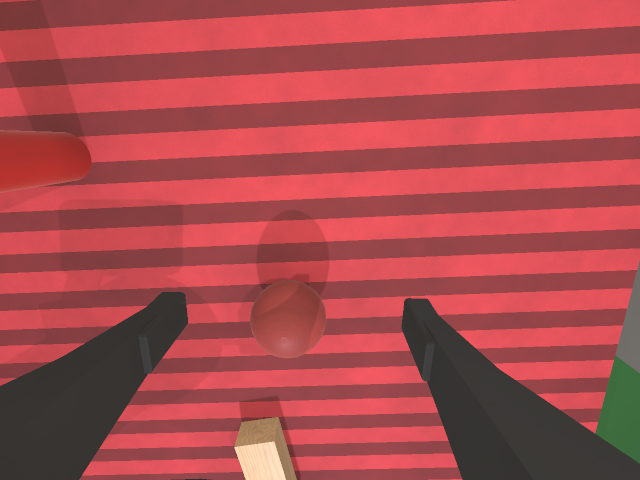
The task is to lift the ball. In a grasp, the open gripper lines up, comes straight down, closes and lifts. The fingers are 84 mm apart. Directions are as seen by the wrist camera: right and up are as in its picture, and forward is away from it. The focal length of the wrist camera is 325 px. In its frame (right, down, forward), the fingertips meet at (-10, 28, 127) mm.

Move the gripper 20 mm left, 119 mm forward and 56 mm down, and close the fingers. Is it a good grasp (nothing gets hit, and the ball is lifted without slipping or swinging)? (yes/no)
no

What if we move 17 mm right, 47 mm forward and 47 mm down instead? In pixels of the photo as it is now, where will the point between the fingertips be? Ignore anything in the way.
(332, 380)

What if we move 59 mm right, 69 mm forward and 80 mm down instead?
(401, 419)

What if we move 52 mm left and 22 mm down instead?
(161, 367)

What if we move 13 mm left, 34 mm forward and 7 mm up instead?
(273, 282)

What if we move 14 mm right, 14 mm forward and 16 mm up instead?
(329, 267)

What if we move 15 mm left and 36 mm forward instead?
(269, 295)

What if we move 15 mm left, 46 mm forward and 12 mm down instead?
(273, 315)

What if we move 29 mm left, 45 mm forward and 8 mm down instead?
(246, 307)
